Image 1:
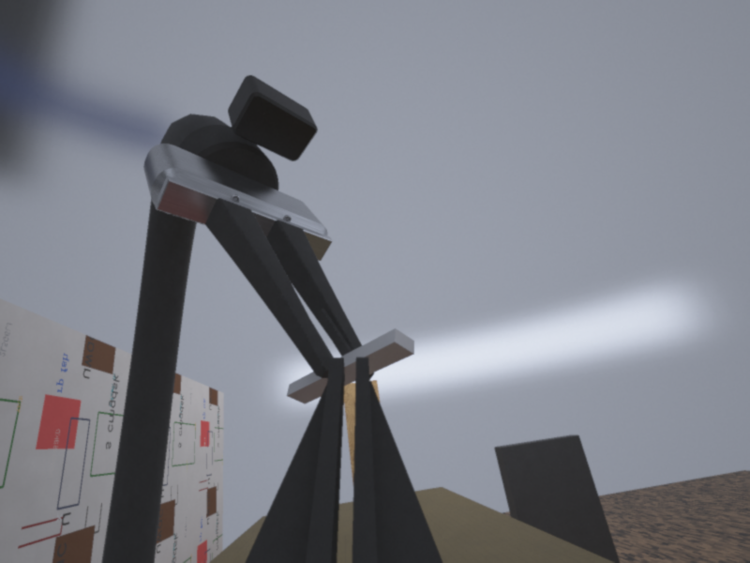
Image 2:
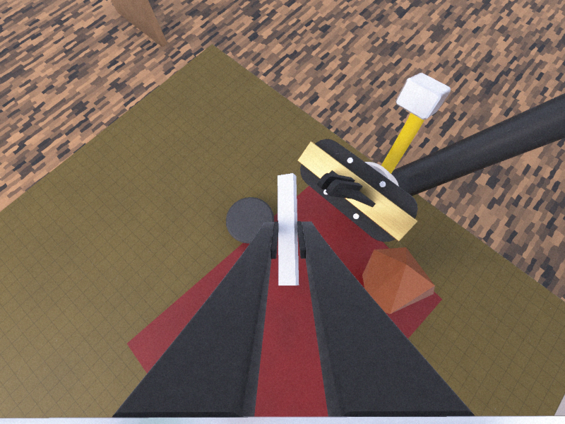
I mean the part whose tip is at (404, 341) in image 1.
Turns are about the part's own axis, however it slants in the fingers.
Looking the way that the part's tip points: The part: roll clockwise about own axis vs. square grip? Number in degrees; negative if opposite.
-21

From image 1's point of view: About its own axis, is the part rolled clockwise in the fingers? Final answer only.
yes

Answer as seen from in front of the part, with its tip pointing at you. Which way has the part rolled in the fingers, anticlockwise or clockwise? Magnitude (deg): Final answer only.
21° clockwise

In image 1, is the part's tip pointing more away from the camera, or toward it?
toward
